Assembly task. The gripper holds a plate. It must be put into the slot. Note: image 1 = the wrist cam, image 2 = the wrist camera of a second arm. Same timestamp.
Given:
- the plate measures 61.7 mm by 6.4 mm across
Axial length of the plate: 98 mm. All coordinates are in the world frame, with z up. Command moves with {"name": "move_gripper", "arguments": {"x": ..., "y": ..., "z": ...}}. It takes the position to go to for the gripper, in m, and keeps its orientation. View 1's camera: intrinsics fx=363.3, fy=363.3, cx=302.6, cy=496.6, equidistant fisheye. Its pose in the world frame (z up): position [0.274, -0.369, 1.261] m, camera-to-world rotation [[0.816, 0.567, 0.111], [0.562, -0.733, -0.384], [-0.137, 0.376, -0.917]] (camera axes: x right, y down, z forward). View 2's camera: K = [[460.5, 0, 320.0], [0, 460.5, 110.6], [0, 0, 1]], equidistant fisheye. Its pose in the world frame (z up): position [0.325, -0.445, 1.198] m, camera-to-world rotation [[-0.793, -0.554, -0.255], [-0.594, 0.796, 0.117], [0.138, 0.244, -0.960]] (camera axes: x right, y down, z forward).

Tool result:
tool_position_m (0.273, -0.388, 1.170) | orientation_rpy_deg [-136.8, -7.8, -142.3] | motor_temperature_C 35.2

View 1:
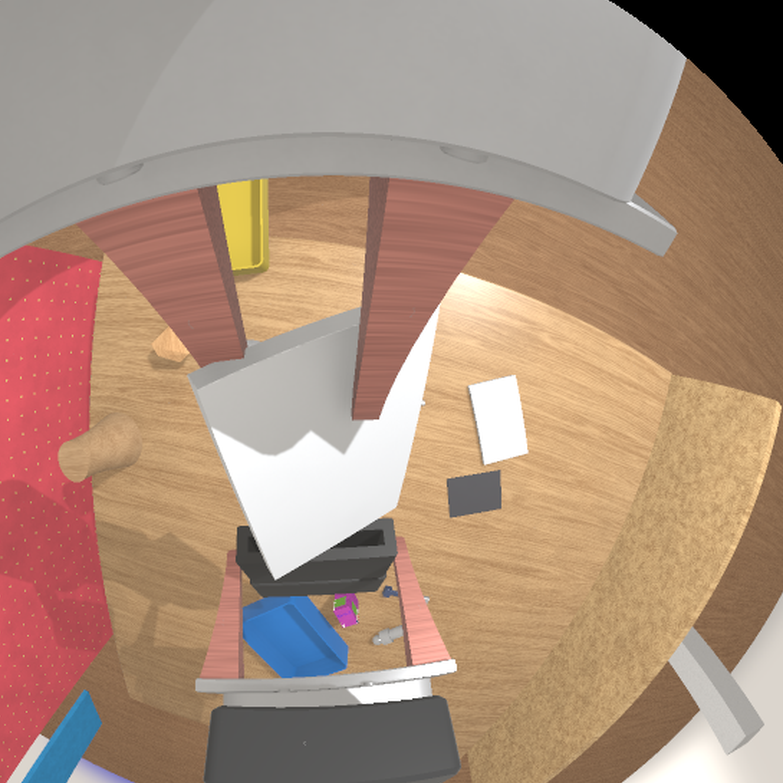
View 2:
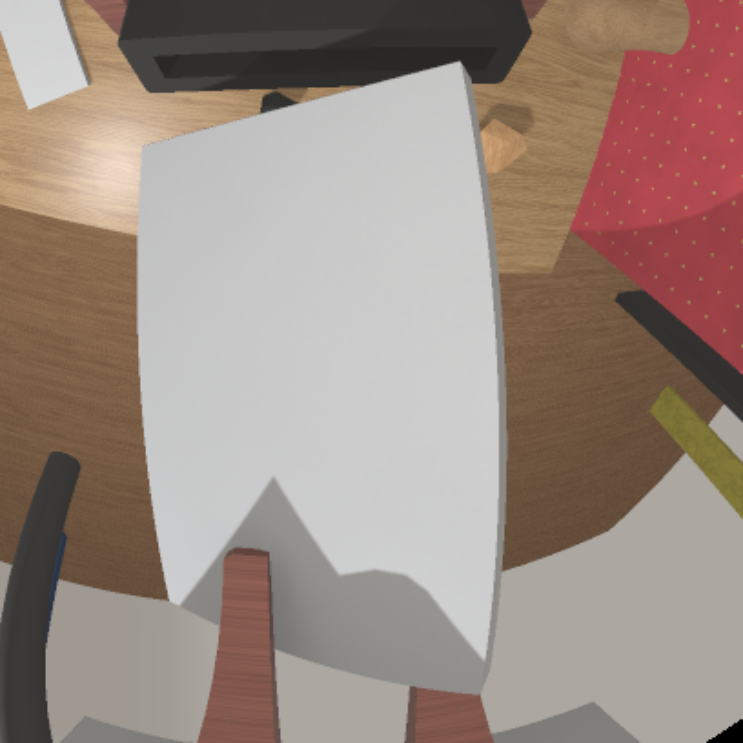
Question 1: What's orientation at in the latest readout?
[-136.8, -7.8, -142.3]
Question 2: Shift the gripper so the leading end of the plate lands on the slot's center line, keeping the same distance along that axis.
{"name": "move_gripper", "arguments": {"x": 0.265, "y": -0.392, "z": 1.169}}
